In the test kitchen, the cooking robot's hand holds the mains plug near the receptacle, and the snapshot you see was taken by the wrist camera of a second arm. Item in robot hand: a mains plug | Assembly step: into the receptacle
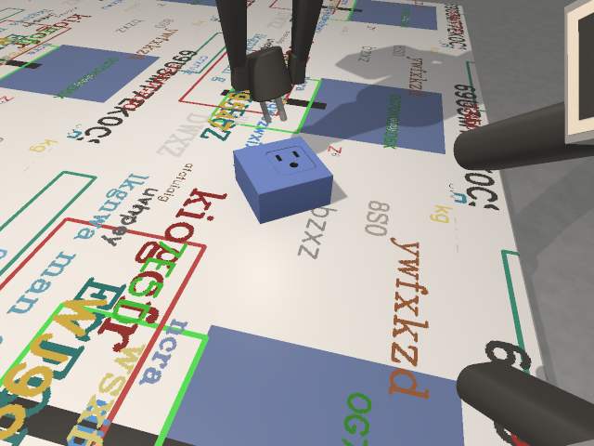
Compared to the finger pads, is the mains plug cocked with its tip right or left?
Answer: Right
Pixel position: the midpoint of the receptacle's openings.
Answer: (290, 160)
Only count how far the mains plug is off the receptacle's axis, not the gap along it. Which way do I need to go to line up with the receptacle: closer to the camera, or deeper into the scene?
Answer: Closer to the camera.
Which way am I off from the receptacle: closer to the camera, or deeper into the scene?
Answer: Deeper into the scene.
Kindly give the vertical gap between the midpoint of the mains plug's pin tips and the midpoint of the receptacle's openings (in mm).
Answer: 13 mm
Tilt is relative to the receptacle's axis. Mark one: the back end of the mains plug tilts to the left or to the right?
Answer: left
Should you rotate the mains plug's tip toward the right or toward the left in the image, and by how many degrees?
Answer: Toward the left, 17°
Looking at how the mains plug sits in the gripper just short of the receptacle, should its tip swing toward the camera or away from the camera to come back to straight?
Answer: Its tip should swing 14° away from the camera.
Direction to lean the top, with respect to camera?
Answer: Toward the camera.
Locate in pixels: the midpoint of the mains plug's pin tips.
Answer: (279, 119)
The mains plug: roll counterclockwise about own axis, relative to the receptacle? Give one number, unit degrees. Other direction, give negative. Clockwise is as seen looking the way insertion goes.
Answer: +12
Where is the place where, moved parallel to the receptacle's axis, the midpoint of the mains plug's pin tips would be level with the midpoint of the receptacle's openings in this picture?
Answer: (279, 136)
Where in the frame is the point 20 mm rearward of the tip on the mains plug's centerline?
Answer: (271, 91)
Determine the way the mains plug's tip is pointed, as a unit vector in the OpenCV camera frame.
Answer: [0.27, 0.83, 0.49]
